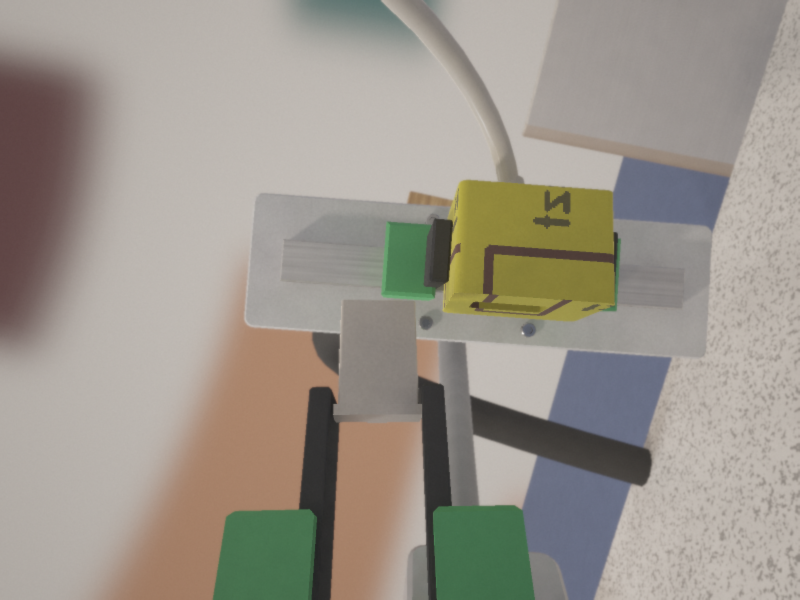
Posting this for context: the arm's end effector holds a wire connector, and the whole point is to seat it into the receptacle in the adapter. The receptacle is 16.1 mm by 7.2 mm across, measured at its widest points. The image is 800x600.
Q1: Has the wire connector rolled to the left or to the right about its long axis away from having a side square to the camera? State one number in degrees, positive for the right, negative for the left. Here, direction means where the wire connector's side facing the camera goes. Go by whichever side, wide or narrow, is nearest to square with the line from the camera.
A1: 2
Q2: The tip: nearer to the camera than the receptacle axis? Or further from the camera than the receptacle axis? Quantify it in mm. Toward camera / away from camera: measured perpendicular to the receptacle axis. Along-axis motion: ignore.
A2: nearer, 2.8 mm
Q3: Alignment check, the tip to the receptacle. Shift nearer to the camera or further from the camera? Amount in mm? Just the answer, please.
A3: further, 2.8 mm
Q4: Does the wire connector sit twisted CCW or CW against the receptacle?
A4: It sits twisted 3° CW.
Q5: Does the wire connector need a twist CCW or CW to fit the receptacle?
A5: It needs a 3° twist CCW.
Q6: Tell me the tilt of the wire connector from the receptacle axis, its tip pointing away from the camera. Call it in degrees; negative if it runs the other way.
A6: 13
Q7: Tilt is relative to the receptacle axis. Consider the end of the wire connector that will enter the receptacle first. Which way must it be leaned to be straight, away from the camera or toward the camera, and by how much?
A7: Toward the camera, 13°
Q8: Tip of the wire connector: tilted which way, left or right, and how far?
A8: 6° to the left
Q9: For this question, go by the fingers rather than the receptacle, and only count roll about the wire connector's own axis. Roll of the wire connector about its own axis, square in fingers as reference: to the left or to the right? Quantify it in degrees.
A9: right, 6°
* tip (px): (378, 305)
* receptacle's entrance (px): (507, 307)
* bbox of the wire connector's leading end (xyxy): [341, 298, 415, 312]
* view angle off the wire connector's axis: 66°
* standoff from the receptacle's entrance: 1.8 mm
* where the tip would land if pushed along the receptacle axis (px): (378, 297)
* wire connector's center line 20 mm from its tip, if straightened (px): (370, 399)
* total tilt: 15°
